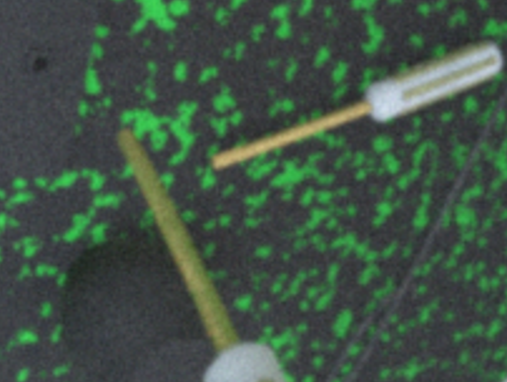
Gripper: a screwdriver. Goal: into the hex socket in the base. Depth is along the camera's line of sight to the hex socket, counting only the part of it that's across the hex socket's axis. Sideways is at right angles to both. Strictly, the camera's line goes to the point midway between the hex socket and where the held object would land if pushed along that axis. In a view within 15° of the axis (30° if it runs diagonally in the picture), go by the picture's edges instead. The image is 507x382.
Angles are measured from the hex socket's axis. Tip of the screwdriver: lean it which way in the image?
Left
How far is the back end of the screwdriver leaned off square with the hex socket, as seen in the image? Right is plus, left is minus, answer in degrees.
-10°
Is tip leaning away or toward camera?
toward
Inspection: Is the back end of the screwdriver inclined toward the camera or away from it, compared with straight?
The back end is inclined 2° away from the camera.
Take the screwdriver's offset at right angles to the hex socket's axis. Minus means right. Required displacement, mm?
3 mm
